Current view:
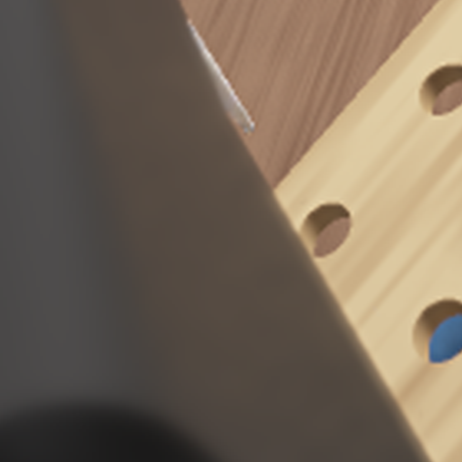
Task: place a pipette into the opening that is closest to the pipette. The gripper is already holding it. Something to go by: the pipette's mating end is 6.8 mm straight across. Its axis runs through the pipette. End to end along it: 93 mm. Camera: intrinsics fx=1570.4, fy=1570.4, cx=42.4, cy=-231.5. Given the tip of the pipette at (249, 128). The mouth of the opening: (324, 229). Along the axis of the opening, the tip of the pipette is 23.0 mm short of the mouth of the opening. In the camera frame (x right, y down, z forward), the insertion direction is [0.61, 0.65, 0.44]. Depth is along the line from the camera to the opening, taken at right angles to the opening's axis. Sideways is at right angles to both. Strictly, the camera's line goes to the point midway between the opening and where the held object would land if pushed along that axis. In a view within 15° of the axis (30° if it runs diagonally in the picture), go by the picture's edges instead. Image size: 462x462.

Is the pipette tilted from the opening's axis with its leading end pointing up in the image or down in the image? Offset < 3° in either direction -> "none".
down
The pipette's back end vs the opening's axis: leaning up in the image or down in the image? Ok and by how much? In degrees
up, 6°
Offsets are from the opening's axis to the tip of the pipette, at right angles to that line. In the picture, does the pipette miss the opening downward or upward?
It misses upward in the picture.
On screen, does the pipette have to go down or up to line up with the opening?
Down
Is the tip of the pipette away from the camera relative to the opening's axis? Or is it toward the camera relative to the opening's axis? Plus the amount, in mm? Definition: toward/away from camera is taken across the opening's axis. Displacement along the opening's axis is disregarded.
toward, 2.3 mm
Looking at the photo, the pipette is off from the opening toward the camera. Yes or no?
Yes
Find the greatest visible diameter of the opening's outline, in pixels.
61 px
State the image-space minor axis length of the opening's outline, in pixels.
45 px
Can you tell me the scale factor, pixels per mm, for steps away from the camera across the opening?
5.6
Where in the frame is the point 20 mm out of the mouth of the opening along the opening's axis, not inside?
(240, 147)
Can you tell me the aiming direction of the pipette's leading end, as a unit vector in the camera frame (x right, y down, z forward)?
[0.49, 0.69, 0.54]
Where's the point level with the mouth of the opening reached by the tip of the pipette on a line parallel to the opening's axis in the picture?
(346, 224)
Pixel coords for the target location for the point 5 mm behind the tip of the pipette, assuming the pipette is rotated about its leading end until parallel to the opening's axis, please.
(227, 106)
